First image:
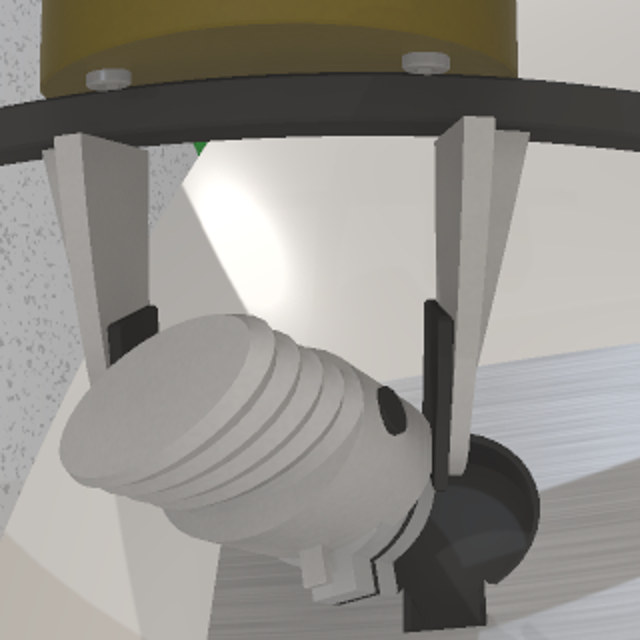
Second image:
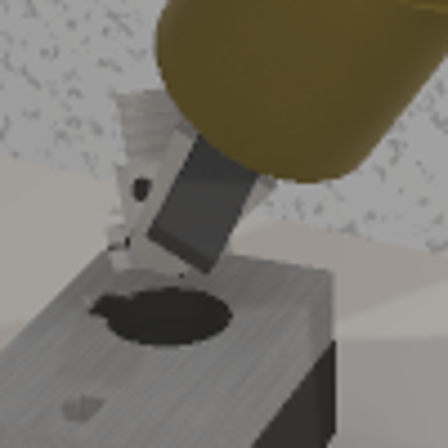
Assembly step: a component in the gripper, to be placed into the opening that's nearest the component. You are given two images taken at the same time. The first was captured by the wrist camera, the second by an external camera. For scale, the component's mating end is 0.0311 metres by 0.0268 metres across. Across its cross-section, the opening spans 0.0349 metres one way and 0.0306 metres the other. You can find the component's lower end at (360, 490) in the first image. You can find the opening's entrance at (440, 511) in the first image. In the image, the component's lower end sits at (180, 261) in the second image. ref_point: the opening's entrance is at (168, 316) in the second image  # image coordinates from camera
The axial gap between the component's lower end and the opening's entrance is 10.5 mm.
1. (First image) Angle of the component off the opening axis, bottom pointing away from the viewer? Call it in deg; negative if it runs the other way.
+10
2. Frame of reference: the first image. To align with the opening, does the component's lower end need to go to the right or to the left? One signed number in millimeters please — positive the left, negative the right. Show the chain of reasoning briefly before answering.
Bottom at (360, 490), opening at (440, 511)
Gap along the axis ≈ 10.5 mm
Pushed straight in, it lands at (377, 523)
Its miss has a component of 62.5 px to the left
Scale that way ≈ 6.06 px/mm
Offset = 62.5 / 6.06 = 10.3 mm
Answer: -10.3
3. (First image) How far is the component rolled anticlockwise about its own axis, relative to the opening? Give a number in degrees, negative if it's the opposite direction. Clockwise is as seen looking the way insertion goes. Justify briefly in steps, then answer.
Across its bottom, its midline runs from (347, 405) to (376, 583)
Matched to the opening, that would run from (353, 403) to (369, 584)
So it's rolled about 4° anticlockwise
Answer: +4
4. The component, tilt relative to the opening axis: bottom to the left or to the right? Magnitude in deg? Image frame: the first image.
22° right
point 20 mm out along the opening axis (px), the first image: (416, 440)
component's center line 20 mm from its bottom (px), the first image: (278, 456)
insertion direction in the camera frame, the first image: [0.27, 0.59, 0.76]
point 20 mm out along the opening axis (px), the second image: (165, 245)
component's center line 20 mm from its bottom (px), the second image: (167, 183)
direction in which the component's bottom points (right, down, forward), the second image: [0.15, 0.96, 0.23]
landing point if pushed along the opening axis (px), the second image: (181, 298)
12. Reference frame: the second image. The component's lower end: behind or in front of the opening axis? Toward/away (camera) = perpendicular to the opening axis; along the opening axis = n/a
behind
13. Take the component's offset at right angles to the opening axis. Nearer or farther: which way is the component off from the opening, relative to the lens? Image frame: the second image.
Farther
